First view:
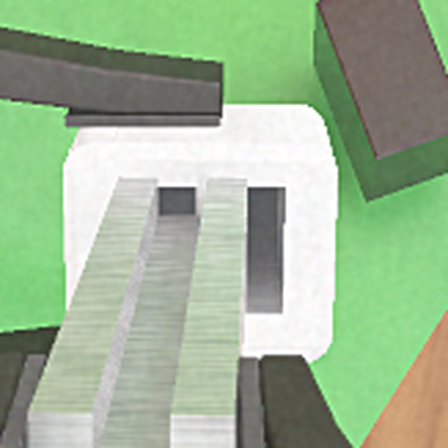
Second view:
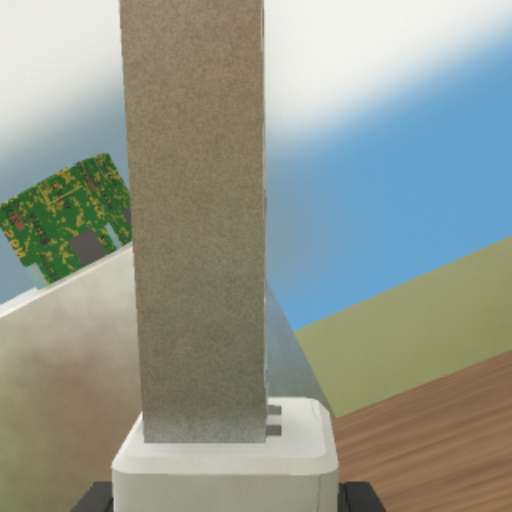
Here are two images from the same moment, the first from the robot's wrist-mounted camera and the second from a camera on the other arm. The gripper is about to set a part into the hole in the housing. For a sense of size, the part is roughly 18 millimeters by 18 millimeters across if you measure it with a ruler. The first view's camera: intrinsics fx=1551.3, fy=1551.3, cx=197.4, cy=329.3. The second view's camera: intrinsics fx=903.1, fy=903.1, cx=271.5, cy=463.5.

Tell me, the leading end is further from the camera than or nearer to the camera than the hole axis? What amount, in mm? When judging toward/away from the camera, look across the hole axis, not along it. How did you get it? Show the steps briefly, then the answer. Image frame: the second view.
The second view: leading end at [209, 425], hole at [223, 419]
The first view: leading end at [182, 239], hole at [218, 251]
Let g be the gap along the axis, d the offset away from the second view's camera, and s the offset to the right in the second view
s ≈ -2.2 mm
In the second view it looks -0.8 mm out along the axis: 0.96 g + 0.26 d = -0.8
In the first view it looks -5.0 mm across the axis (right is positive): 1.0 d + 0.09 s = -5.0
Solving: g = 0.5 mm, d = -4.8 mm
Final answer: 4.8 mm nearer

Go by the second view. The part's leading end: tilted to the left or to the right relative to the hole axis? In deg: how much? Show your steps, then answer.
Leading end at [209, 425]
50 mm back along its center line: [198, 79]
If it were straight, that would be at [202, 80]
The difference has a component of 3.9 px to the left
At about 7.21 px/mm, that's 3.9 / 7.21 = 0.5 mm
Its tail end leans asin(0.5 / 50) = 1° that way, so its leading end points to the right
Final answer: 1 deg right

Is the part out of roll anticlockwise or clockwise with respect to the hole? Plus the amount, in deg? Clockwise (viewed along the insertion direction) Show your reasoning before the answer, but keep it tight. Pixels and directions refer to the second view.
Across its leading end, its midline runs from [152, 425] to [266, 424]
Matched to the hole, that would run from [152, 425] to [266, 424]
So it's rolled about 0°
Final answer: 0 deg

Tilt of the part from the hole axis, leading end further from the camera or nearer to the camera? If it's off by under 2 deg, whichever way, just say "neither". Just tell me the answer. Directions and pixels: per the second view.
neither

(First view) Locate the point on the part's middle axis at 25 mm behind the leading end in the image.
[172, 293]

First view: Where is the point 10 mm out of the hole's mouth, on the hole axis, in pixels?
[217, 272]

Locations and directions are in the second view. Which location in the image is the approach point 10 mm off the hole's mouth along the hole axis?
[222, 358]

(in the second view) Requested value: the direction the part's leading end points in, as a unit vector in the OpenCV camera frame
[0.01, 0.94, 0.34]

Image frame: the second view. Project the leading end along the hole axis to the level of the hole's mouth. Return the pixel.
[209, 427]

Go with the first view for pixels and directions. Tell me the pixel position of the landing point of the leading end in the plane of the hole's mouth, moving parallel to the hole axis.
[183, 238]

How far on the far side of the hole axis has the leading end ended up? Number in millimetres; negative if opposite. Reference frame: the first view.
-1.6
